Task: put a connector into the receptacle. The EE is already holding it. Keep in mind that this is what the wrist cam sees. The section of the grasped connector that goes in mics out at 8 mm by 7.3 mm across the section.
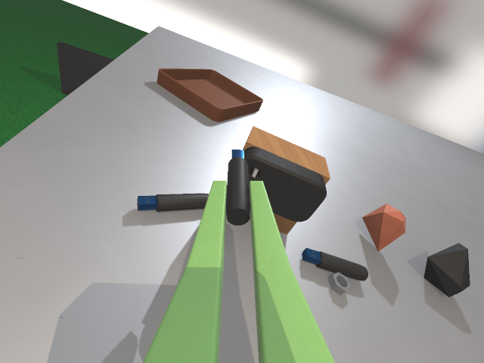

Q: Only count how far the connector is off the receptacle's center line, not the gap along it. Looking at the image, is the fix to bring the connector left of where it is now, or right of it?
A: The fix is to bring it right.

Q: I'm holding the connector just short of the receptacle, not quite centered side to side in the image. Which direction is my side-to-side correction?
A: Rightward.

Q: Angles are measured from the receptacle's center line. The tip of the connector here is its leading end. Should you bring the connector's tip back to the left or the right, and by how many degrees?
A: The right, 12°

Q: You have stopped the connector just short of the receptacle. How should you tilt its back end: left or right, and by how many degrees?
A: Left, 12°

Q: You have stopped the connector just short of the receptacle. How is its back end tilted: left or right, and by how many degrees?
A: Right, 12°

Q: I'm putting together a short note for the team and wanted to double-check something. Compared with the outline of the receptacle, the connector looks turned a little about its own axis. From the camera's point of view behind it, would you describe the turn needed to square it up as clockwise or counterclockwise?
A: Clockwise

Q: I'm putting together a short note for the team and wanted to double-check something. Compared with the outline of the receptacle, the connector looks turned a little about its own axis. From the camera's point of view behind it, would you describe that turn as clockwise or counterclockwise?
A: Counterclockwise

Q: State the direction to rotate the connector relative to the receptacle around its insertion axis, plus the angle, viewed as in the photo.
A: clockwise, 20°

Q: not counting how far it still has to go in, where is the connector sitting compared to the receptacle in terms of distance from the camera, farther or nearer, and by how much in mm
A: nearer, 10.2 mm
